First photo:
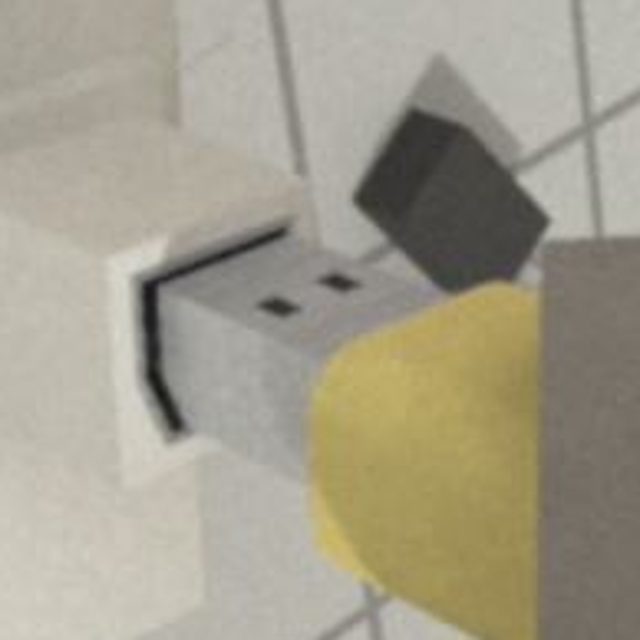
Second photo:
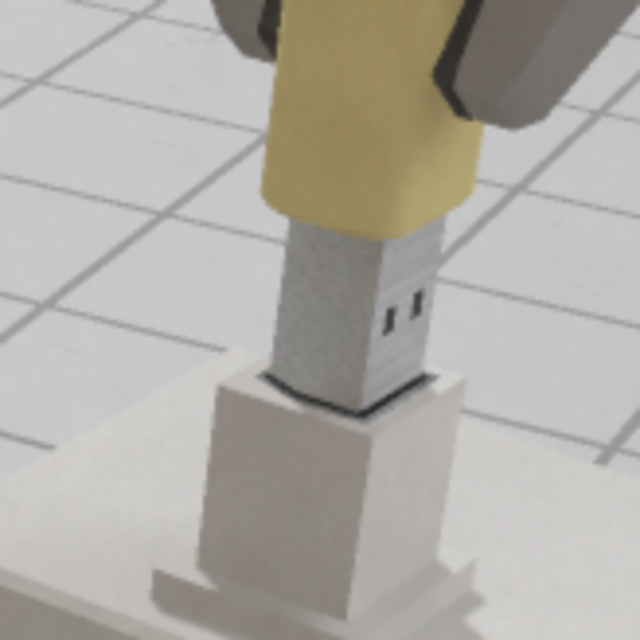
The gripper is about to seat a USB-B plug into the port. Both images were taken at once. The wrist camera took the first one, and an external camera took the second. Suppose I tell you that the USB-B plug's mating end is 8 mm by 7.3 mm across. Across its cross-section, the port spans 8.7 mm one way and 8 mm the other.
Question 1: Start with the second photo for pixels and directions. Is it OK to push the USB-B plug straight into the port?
Yes. It's lined up and straight, so guide it straight in.
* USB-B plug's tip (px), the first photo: [226, 332]
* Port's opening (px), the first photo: [218, 334]
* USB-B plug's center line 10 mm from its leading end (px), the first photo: [380, 402]
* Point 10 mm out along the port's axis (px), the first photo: [373, 404]
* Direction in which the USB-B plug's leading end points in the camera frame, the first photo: [-0.63, -0.28, 0.72]
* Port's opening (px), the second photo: [342, 380]
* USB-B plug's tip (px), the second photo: [340, 379]
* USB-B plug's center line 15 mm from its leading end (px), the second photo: [372, 153]
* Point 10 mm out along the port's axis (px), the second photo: [363, 232]
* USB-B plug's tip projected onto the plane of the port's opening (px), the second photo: [340, 382]
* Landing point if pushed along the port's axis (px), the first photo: [224, 331]

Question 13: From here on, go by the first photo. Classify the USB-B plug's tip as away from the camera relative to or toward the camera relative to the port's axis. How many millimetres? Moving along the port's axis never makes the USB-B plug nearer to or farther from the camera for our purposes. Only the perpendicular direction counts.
0.3 mm away

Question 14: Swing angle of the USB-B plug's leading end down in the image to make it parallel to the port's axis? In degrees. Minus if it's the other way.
0
